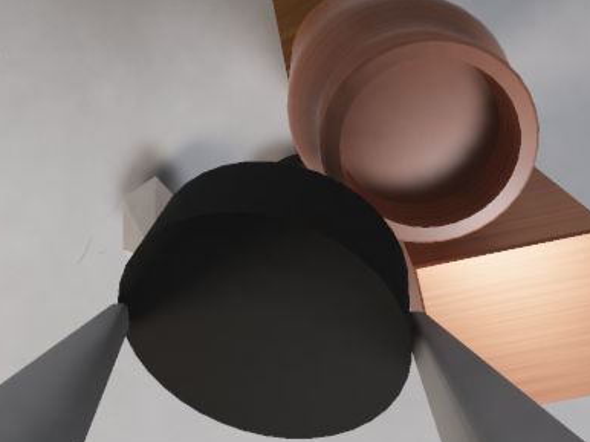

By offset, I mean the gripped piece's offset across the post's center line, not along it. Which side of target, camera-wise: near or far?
Far.

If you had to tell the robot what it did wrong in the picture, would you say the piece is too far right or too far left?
I'd say it's too far left.

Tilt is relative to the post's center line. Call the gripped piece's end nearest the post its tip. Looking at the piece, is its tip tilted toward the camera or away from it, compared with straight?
toward

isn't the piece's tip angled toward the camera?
yes

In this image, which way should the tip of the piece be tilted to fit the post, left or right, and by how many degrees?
Left, 11 degrees

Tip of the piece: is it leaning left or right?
Right.

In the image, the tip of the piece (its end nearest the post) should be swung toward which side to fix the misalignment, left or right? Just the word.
left
